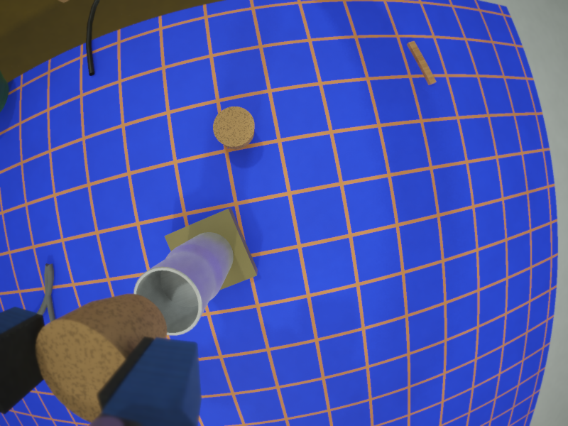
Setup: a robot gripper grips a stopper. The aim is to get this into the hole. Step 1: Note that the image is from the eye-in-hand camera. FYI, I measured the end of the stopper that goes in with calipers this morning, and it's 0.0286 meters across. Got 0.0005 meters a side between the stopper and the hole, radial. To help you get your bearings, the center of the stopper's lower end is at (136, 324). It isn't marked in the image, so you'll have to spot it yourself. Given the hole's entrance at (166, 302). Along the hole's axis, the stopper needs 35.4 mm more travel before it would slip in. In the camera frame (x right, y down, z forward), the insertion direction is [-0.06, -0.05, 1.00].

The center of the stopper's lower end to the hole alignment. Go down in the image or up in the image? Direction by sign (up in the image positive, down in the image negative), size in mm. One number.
-4.8

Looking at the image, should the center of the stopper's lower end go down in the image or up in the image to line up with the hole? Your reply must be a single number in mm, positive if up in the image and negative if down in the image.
-4.8

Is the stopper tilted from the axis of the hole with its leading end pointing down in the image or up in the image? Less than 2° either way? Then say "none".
none

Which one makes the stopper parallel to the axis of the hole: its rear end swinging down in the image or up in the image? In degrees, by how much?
0°

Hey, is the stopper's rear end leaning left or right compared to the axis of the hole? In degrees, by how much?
0°

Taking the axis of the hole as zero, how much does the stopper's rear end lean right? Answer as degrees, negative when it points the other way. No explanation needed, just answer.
0
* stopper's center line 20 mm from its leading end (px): (109, 352)
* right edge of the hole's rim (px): (198, 304)
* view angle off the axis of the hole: 28°
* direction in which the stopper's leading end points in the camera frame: [-0.06, -0.05, 1.00]
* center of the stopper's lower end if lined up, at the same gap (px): (134, 337)
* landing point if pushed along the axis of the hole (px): (168, 292)
